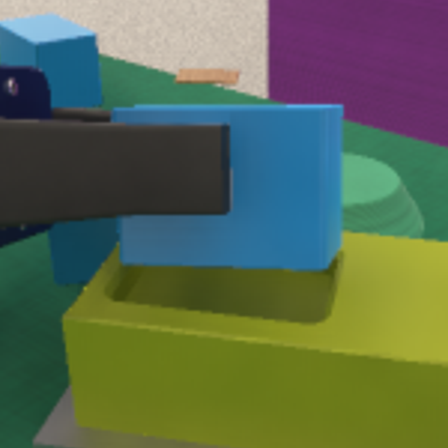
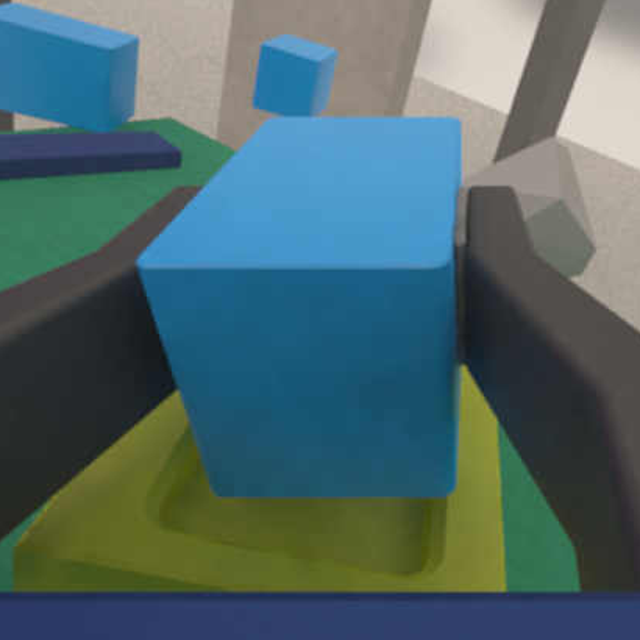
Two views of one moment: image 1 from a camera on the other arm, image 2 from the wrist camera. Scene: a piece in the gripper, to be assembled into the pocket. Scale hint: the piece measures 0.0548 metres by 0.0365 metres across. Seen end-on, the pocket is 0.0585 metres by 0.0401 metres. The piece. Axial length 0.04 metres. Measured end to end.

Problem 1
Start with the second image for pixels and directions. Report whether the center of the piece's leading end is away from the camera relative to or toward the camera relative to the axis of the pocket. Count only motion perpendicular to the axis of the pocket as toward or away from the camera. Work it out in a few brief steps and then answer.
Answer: The second image: bottom at x=362, y=374, pocket at x=335, y=411
The first image: bottom at x=236, y=254, pocket at x=229, y=271
Let g be the gap along the axis, d the offset away from the second image's camera, and s the offset to the right in the second image
s ≈ 3.0 mm
In the second image it looks 7.4 mm out along the axis: 0.76 g + 0.65 d - 0.01 s = 7.4
In the first image it looks 1.9 mm across the axis (right is positive): 0.97 d - 0.23 s = 1.9
Solving: g = 7.5 mm, d = 2.7 mm
=> away
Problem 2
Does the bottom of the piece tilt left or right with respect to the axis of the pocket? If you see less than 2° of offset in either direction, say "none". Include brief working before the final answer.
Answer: Bottom at x=362, y=374
30 mm back along its center line: x=343, y=229
If it were straight, that would be at x=402, y=230
The difference has a component of 56.2 px left
At about 6.29 px/mm, that's 56.2 / 6.29 = 8.9 mm
Its top leans asin(8.9 / 30) = 17° that way, so its bottom points right
=> right
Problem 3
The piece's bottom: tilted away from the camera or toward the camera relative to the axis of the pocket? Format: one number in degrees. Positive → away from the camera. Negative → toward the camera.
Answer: 5
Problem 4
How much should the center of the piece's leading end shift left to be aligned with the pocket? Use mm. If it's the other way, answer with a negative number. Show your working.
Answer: Bottom at x=362, y=374, pocket at x=335, y=411
Gap along the axis ≈ 7.5 mm
Pushed straight in, it lands at x=353, y=405
Its miss has a component of 16.3 px right
Scale that way ≈ 5.42 px/mm
Offset = 16.3 / 5.42 = 3.0 mm
=> 3.0
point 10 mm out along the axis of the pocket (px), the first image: x=228, y=240
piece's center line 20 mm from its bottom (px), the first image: x=234, y=181
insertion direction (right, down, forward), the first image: [-0.02, 0.85, 0.53]
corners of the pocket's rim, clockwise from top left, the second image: x=271, y=304, x=445, y=348, x=430, y=572, x=149, y=516
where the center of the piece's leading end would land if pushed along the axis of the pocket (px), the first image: x=236, y=277
